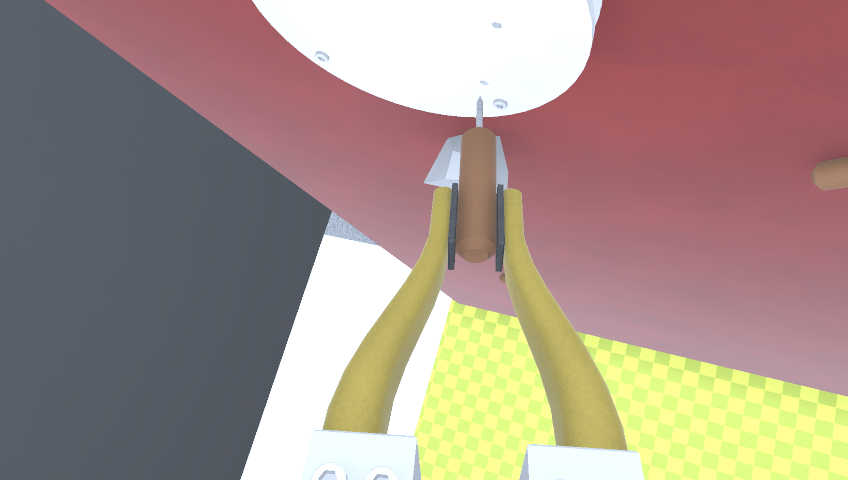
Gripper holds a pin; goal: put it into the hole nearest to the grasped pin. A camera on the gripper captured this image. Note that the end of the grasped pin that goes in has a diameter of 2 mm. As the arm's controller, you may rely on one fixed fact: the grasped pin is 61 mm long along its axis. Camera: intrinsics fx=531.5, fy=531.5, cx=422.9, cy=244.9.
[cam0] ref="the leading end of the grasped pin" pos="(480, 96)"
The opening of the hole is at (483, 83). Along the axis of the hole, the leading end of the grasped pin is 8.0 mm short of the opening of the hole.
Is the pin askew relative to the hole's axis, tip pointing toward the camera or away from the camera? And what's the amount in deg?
away, 24°

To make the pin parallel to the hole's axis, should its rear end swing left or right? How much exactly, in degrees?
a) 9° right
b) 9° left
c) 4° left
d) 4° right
b

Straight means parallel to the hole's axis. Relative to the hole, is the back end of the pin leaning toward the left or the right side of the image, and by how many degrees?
Toward the right side, 9 degrees

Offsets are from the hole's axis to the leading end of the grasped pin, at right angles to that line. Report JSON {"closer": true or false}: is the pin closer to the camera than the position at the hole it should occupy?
{"closer": true}
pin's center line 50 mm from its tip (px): (476, 220)
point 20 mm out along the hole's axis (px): (467, 138)
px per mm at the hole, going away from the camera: 1.6
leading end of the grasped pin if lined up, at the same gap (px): (477, 105)
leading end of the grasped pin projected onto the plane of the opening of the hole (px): (486, 74)
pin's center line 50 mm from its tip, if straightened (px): (436, 246)
